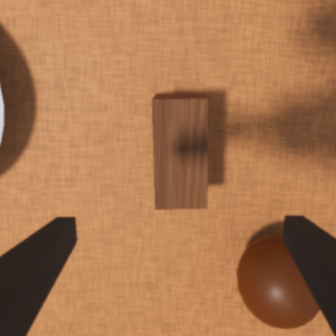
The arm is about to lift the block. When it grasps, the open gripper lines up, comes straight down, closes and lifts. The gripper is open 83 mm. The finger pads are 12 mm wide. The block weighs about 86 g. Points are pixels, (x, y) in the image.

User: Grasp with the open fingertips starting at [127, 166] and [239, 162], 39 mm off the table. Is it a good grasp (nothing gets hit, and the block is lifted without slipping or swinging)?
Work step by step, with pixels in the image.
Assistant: Way in: clear.
The fingers overlap it by 7 mm from their tips.
Width at the pads: 38 mm
Once gripped, the pads press on it head-on.
Weight: about 86 g
Center of mass: [180, 148], 8 mm horizontally from the middle of where it's gripped
The pads can hold that.
Answer: Yes.
